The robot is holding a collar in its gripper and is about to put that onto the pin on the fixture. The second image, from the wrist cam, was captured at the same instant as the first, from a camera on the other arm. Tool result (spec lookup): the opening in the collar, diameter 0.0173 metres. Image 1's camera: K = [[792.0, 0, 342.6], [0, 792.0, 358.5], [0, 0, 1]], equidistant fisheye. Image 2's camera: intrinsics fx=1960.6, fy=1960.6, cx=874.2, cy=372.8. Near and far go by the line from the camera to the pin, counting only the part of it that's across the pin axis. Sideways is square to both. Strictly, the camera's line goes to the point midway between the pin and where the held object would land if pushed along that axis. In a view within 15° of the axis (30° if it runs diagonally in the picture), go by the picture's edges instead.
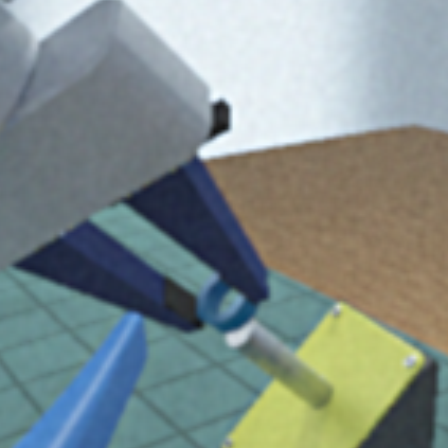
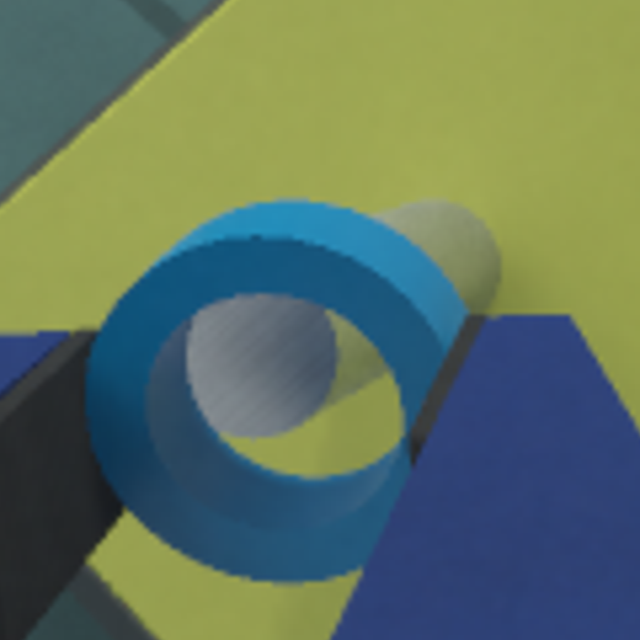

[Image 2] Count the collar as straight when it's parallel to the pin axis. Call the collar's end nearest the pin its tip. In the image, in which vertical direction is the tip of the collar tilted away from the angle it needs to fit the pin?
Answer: Up
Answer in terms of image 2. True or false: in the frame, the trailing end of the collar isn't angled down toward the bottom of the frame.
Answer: False
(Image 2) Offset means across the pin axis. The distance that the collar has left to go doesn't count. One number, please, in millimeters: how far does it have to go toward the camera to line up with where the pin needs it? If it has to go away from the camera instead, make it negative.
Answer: -8.5 mm
